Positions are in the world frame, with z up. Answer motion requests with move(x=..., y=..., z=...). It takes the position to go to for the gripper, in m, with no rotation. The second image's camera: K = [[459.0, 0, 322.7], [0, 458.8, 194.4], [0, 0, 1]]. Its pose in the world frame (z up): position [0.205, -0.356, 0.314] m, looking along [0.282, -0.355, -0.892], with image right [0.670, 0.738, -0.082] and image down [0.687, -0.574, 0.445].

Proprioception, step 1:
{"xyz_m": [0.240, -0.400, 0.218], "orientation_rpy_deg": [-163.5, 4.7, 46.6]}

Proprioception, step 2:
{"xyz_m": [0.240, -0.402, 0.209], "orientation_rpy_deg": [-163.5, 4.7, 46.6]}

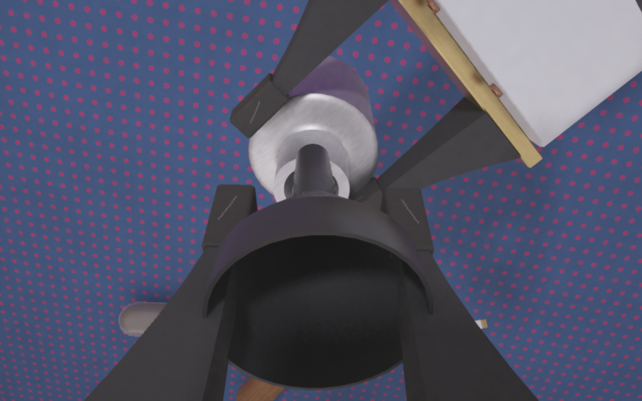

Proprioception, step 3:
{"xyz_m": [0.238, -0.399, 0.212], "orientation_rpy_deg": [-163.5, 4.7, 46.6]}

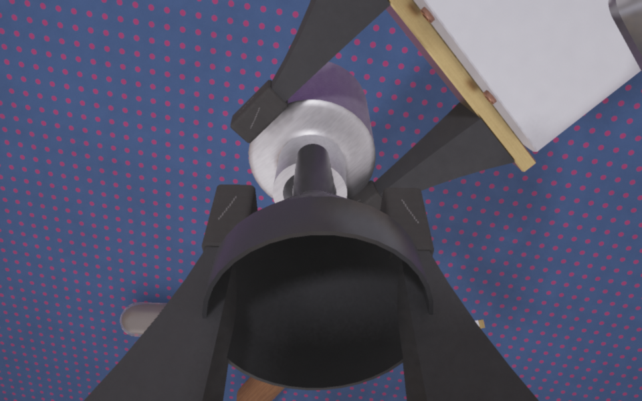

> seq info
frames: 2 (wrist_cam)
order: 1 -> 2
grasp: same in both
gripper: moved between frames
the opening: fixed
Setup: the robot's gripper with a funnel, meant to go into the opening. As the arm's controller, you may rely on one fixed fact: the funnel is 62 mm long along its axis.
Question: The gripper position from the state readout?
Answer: [0.238, -0.399, 0.212]
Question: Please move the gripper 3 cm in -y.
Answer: move(x=0.238, y=-0.429, z=0.212)
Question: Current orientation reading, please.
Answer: [-163.5, 4.7, 46.6]
